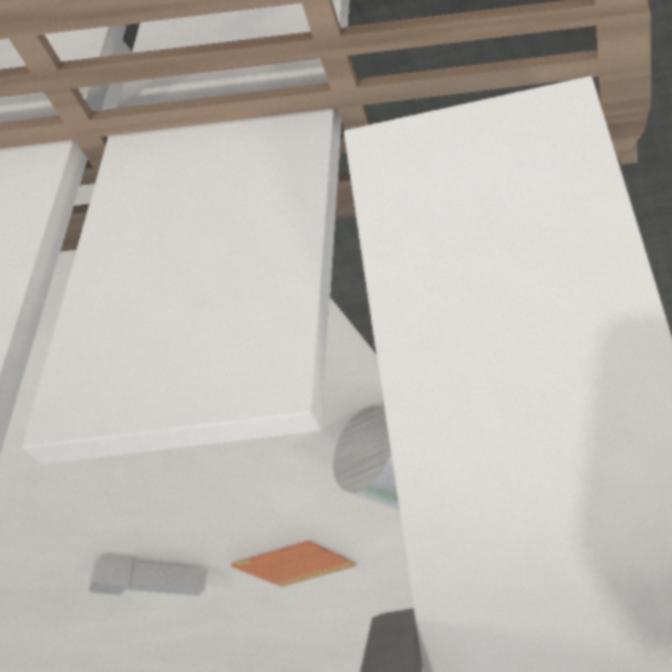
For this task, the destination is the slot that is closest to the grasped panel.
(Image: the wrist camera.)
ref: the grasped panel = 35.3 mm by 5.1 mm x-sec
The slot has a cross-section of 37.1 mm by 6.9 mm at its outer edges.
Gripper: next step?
Swing the grasped panel's back end 8.1° left and 11.7° closer to the camera, pivoting on its tip. Move the grasped panel 1.0 mm right. Then guide it straight in.

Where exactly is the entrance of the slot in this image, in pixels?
(474, 57)

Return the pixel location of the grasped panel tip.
(470, 111)

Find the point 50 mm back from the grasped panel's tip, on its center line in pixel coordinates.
(552, 471)

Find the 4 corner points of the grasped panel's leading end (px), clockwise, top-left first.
(344, 130), (590, 75), (590, 94), (351, 147)

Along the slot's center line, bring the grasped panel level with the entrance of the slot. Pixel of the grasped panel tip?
(467, 58)

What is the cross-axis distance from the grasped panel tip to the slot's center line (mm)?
1.1 mm
